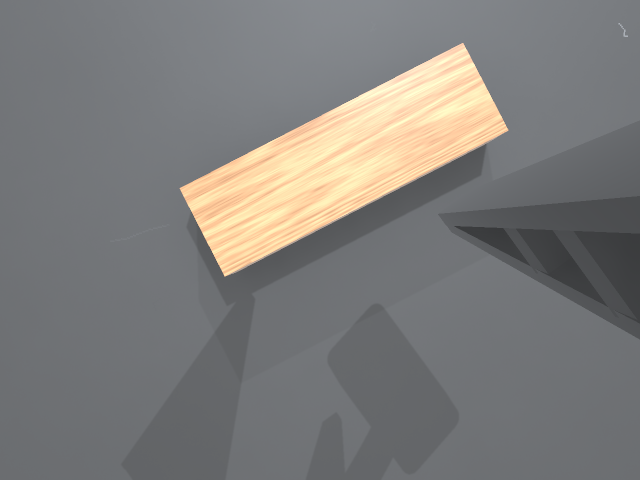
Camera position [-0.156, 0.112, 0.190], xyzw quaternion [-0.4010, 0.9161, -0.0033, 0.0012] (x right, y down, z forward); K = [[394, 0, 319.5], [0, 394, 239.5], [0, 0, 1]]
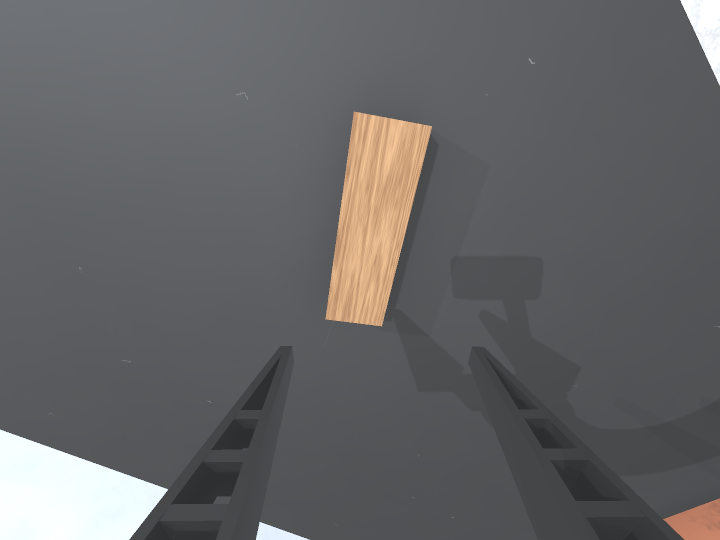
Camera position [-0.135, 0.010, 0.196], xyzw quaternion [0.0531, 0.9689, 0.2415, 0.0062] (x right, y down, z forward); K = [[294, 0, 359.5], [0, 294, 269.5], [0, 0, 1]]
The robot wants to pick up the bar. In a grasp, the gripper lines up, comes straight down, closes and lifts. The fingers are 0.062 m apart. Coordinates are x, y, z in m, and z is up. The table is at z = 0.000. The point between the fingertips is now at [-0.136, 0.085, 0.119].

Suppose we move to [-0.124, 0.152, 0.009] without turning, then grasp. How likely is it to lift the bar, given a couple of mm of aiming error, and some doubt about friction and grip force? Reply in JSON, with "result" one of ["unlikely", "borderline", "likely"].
{"result": "unlikely"}

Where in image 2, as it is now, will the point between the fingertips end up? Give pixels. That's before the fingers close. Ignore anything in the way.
[361, 318]
